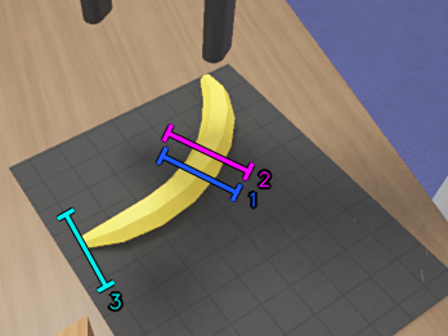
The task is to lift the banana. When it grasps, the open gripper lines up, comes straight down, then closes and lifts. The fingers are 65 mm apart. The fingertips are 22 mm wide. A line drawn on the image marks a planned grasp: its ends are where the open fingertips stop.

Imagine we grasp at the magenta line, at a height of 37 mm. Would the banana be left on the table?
Yes
